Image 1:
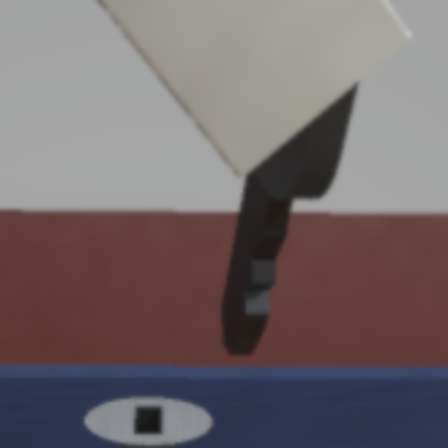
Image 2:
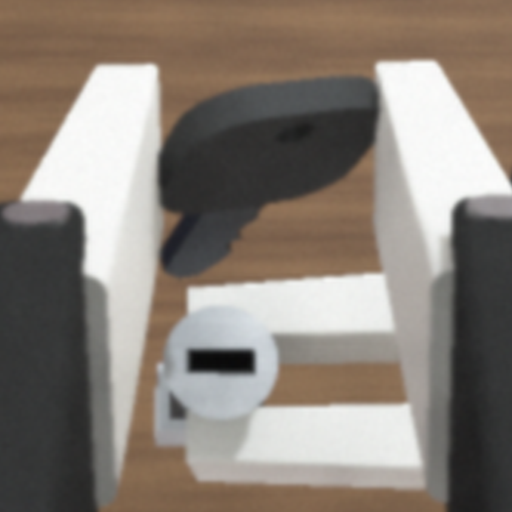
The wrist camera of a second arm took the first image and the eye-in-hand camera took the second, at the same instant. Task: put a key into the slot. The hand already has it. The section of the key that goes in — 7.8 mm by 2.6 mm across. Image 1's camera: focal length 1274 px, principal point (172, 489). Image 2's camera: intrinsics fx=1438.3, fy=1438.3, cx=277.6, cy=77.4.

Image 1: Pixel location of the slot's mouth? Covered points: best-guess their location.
(148, 420)

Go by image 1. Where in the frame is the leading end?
(237, 349)

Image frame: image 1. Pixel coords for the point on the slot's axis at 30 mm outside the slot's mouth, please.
(150, 140)

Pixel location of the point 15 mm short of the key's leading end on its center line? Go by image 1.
(262, 226)

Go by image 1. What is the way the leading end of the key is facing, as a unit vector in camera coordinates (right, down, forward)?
[-0.14, 0.78, 0.61]

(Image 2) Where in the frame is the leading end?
(185, 267)

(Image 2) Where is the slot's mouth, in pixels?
(220, 361)

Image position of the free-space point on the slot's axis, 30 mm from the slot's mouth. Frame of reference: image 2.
(238, 297)

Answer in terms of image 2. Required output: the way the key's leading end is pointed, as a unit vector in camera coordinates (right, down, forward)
[-0.32, 0.49, 0.81]

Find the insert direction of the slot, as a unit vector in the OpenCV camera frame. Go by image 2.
[-0.10, 0.40, 0.91]

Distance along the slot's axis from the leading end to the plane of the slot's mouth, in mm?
6.7 mm

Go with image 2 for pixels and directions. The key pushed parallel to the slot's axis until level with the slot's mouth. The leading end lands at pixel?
(183, 282)

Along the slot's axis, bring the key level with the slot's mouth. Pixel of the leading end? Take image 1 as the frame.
(235, 406)

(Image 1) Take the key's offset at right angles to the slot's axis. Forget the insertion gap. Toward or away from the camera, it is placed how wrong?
Too far away from the camera

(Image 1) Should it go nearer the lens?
Yes

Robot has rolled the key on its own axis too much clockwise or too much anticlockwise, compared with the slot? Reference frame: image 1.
anticlockwise

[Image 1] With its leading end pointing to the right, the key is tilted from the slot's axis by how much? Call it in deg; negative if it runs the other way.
-7.4

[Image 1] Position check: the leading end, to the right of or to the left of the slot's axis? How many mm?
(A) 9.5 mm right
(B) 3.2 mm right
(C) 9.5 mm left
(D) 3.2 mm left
A

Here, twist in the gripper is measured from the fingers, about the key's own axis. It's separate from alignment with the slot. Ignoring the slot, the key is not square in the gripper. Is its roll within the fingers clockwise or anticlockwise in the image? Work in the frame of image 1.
Anticlockwise

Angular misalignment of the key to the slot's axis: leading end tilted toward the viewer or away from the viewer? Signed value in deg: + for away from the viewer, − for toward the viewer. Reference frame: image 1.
12.8

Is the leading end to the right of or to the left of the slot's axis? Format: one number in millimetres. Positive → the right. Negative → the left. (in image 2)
-4.7

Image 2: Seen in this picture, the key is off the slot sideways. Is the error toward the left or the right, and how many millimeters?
Toward the left, 4.7 mm

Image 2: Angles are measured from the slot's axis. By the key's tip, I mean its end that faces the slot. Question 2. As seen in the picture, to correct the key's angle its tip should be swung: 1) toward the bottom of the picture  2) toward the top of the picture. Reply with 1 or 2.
2

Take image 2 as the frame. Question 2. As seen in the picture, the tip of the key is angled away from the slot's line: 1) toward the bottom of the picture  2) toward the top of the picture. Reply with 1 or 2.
1
